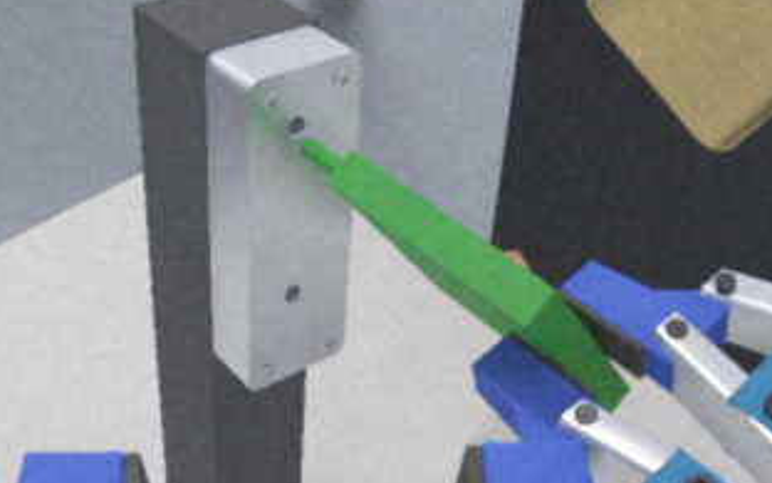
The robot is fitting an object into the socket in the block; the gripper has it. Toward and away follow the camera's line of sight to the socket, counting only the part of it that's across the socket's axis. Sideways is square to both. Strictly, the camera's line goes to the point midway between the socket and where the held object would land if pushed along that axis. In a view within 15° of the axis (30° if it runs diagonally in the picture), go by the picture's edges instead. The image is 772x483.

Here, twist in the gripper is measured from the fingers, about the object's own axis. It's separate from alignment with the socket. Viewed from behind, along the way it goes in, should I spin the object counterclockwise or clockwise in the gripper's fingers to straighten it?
clockwise
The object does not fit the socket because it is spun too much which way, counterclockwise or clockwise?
counterclockwise
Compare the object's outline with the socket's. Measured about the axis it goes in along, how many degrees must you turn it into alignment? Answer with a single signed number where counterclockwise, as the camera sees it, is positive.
-40.0 degrees
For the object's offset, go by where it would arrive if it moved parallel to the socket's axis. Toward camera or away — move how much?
7.8 mm toward the camera.
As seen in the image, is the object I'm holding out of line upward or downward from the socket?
upward
